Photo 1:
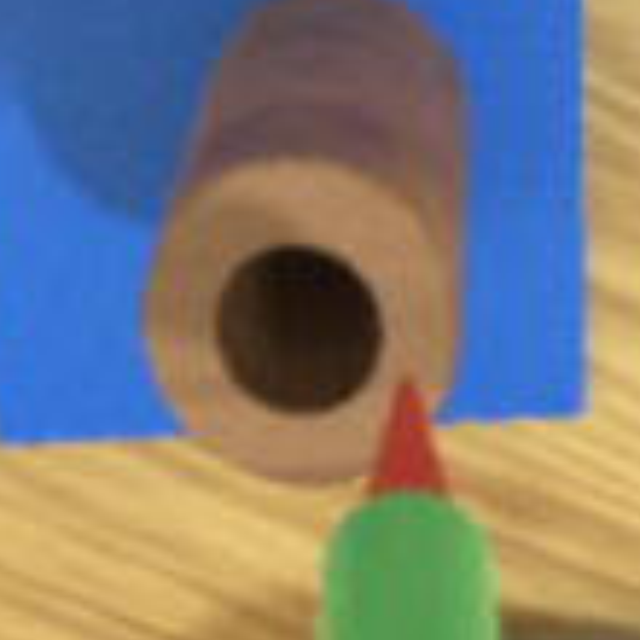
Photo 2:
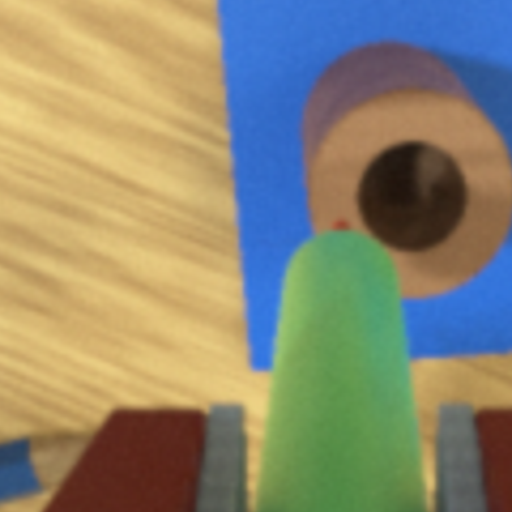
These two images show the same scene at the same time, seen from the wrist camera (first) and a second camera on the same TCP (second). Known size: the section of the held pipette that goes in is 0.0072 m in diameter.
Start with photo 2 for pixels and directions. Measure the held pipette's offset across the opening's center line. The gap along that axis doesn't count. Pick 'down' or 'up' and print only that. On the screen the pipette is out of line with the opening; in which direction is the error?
down
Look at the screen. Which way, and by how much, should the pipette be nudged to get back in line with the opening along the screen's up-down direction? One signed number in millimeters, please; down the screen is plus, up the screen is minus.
-0.7 mm
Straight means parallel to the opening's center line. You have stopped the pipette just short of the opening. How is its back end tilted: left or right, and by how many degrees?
Left, 2.1°
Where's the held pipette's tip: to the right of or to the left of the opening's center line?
Left
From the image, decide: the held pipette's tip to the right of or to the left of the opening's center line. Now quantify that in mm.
8.1 mm left
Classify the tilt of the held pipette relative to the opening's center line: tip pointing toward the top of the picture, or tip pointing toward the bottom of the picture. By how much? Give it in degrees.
0.6° down
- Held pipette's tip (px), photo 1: (407, 389)
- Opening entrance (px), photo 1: (298, 332)
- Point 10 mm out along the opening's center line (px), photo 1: (288, 389)
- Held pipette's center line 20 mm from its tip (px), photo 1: (407, 526)
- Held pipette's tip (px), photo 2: (341, 226)
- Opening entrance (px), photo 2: (412, 197)
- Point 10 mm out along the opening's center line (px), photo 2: (419, 216)
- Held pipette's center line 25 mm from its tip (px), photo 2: (341, 284)
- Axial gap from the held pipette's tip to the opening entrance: 11.3 mm
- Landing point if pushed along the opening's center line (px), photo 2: (337, 204)
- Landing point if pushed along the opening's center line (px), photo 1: (413, 324)
